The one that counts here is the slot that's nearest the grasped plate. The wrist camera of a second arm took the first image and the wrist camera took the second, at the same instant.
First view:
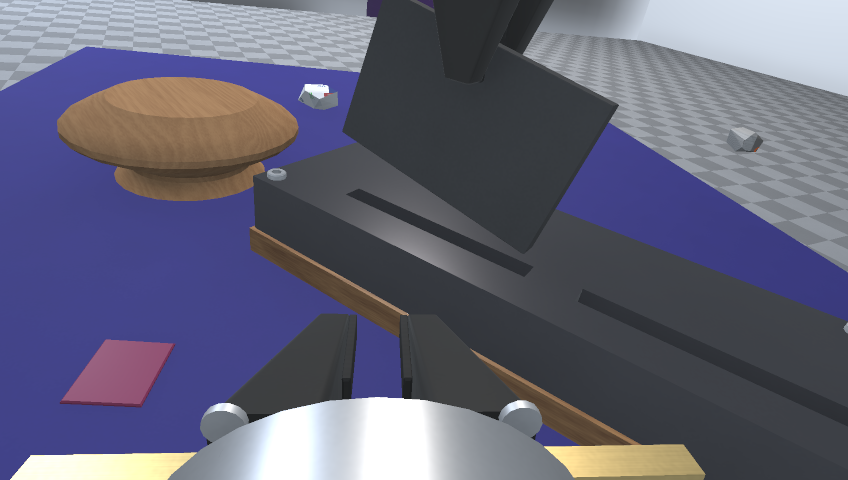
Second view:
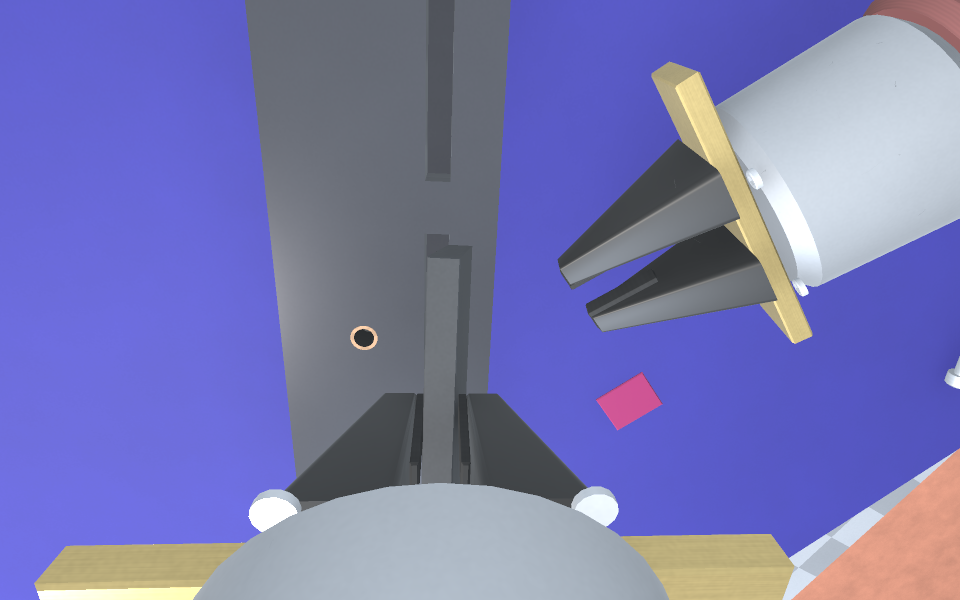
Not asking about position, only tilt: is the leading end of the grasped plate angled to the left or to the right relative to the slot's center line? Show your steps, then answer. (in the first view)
Leading end at x=431, y=186
30 mm back along its center line: x=475, y=86
If it were straight, that would be at x=449, y=78
The difference has a component of 27.3 px to the right
At about 3.98 px/mm, that's 27.3 / 3.98 = 6.9 mm
Its rear end leans asin(6.9 / 30) = 13° that way, so its leading end points to the left
So: Left

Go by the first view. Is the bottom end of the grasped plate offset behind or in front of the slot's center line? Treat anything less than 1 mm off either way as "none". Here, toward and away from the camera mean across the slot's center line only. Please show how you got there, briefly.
The first view: leading end at x=431, y=186, slot at x=432, y=227
The second view: leading end at x=456, y=363, slot at x=435, y=339
Let g be the gap along the axis, d the offset away from the first view's camera, and s the offset to the right in the first view
s ≈ -2.4 mm
In the first view it looks 11.5 mm out along the axis: 0.87 g + 0.49 d = 11.5
In the second view it looks 6.0 mm across the axis (right is positive): -0.86 d - 0.51 s = 6.0
Solving: g = 16.3 mm, d = -5.6 mm
So: In front

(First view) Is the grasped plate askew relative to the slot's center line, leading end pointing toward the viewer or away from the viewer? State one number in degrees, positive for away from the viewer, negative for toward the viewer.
0

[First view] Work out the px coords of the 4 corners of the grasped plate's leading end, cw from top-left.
x=341, y=131, x=355, y=130, x=531, y=247, x=523, y=254

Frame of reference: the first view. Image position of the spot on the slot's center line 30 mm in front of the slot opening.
x=448, y=135

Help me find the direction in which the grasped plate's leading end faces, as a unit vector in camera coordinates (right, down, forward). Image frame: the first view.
[-0.36, 0.79, 0.50]

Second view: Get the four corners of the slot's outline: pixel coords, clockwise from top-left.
x=424, y=233, x=449, y=234, x=444, y=429, x=423, y=429

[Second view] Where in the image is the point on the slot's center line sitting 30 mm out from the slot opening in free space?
x=432, y=390

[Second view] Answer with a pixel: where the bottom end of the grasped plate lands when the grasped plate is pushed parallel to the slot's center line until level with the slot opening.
x=455, y=337

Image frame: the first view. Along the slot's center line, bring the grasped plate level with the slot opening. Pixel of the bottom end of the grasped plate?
x=423, y=235

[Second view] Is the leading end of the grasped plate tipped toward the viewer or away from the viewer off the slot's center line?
Away

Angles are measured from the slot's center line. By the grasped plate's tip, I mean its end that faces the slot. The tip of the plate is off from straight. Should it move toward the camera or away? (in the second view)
toward
